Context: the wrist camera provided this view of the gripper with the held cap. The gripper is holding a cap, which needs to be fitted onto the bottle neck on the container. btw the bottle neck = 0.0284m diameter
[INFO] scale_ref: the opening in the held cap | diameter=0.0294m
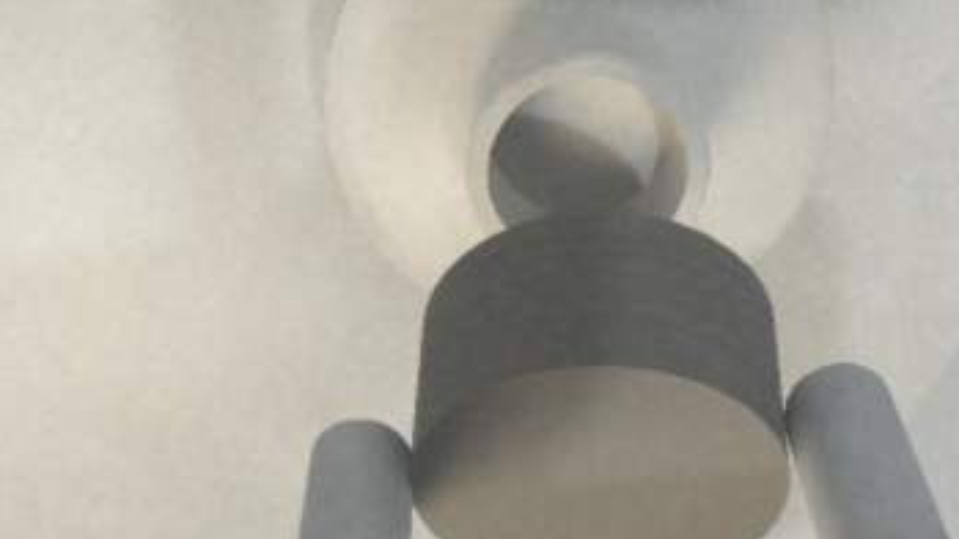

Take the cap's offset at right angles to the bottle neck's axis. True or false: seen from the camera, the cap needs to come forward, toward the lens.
True
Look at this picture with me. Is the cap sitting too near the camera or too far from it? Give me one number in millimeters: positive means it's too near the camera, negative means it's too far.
-2.9 mm
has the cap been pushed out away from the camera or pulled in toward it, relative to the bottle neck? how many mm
pushed out away from the camera, 2.9 mm
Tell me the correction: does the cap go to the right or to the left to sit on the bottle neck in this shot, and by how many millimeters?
To the right, 1.3 millimeters
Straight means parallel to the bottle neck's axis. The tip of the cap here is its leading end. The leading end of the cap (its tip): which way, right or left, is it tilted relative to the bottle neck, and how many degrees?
Right, 5°
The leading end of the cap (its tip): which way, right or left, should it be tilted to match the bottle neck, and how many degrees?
Left, 5°
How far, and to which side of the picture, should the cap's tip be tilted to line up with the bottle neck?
5° to the left
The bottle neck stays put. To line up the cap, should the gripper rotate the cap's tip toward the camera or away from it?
Rotate the tip 20° away from the camera.
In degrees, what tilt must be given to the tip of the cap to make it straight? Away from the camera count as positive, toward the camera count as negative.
+20°
